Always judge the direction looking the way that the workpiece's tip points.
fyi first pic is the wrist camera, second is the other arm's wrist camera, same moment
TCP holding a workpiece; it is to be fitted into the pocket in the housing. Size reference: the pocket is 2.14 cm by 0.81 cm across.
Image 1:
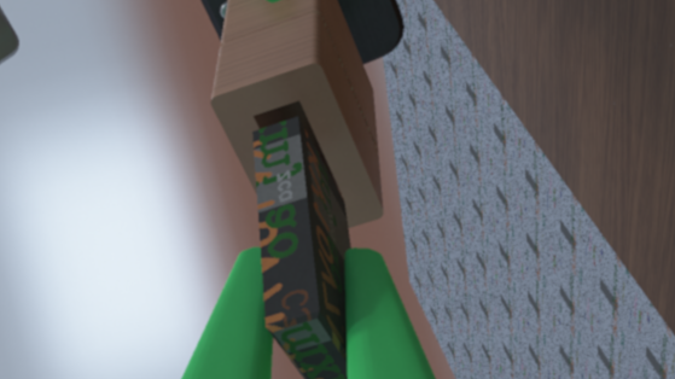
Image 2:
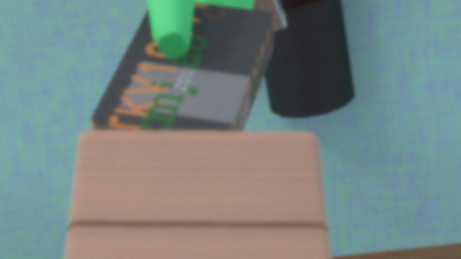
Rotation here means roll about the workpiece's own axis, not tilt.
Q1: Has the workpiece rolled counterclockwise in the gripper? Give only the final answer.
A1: yes
